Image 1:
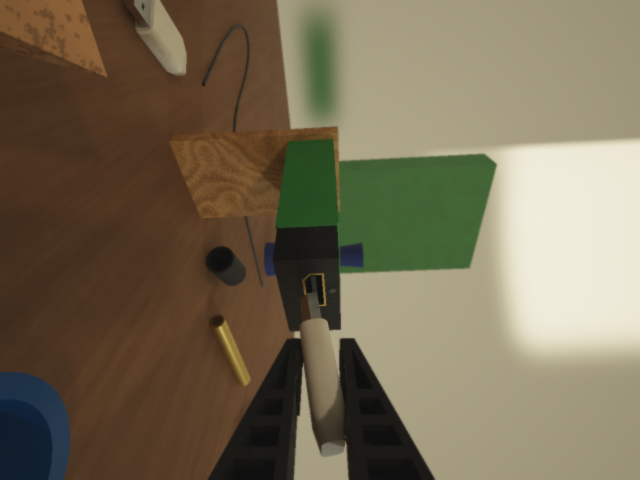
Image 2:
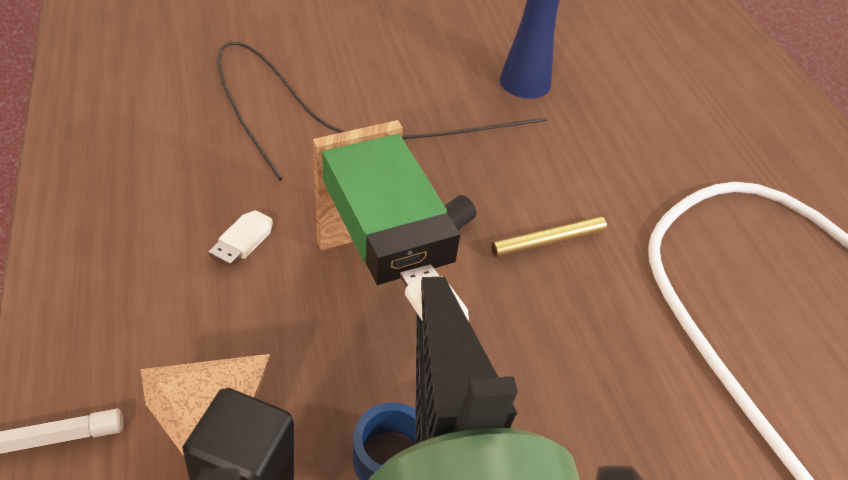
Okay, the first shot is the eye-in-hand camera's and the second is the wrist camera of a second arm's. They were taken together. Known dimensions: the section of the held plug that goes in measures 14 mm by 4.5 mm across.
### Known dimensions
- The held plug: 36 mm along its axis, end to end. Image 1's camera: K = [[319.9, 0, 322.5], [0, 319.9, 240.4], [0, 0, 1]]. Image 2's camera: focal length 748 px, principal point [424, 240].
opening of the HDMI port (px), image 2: [408, 260]
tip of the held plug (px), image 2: [414, 272]
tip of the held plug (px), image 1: [308, 307]
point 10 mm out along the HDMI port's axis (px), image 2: [418, 278]
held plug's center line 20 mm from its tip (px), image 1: [320, 375]
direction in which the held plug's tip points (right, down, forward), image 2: [-0.43, -0.58, 0.69]
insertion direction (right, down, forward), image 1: [-0.01, -0.70, 0.72]

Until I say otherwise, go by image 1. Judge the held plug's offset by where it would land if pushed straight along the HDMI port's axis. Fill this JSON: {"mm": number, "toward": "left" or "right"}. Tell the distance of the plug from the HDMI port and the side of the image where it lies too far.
{"mm": 1.5, "toward": "left"}

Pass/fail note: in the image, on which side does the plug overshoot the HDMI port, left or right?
Left
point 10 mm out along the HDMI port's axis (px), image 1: [314, 319]
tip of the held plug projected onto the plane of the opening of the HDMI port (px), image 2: [409, 262]
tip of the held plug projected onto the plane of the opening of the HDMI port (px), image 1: [309, 292]
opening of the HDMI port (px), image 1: [314, 290]
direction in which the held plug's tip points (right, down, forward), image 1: [-0.17, -0.69, 0.70]

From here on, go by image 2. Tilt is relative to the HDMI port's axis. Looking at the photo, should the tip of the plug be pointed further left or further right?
It should be pointed further right.
